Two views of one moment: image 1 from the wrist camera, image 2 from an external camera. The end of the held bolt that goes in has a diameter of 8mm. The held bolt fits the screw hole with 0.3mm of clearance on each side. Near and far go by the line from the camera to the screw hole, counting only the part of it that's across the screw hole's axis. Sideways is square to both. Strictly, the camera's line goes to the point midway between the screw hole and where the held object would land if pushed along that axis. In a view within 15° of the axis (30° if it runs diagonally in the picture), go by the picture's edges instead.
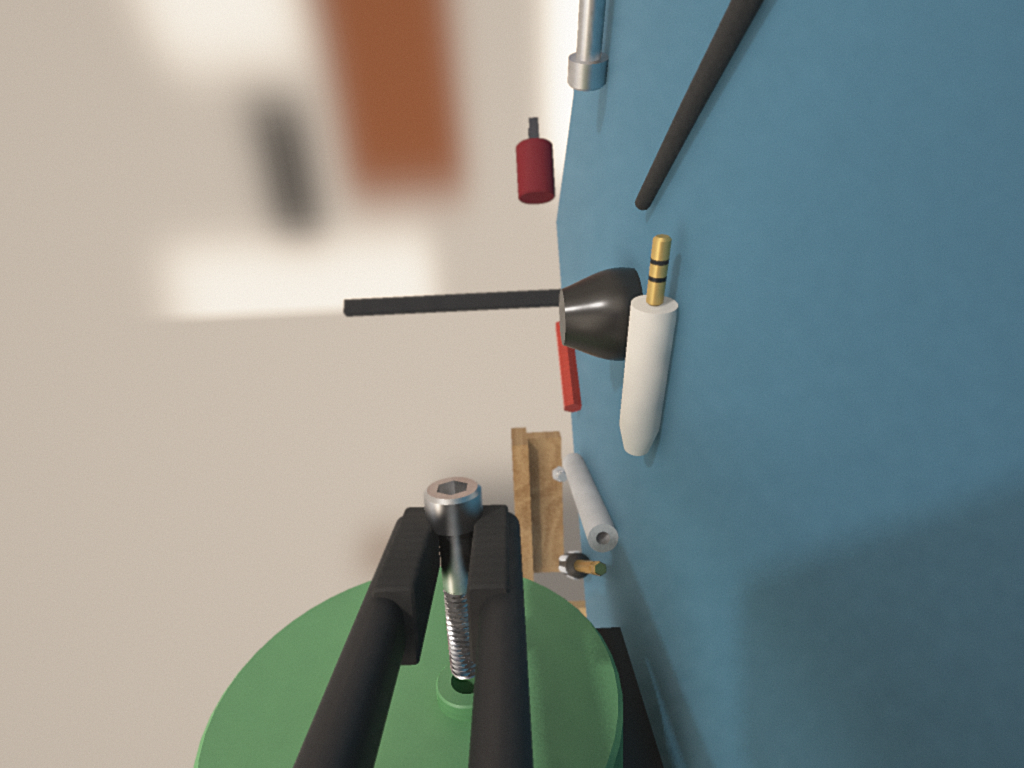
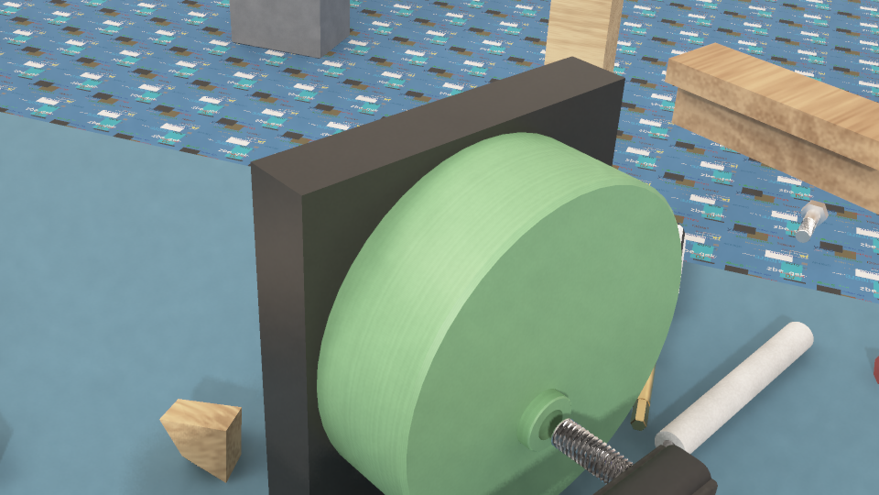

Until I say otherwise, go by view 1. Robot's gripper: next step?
It's lined up and straight, so guide it straight in.
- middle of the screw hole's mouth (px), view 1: [468, 679]
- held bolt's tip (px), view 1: [467, 667]
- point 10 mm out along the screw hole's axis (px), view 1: [465, 643]
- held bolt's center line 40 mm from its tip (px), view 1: [454, 513]
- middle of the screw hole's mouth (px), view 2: [550, 424]
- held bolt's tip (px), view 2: [561, 431]
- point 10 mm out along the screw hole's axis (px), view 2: [582, 447]
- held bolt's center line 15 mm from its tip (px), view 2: [609, 465]
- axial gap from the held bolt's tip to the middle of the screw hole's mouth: 3.2 mm
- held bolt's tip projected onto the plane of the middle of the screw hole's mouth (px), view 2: [551, 424]
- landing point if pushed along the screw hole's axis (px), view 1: [468, 679]

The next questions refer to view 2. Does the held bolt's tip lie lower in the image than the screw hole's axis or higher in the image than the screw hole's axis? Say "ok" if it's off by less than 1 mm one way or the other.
ok
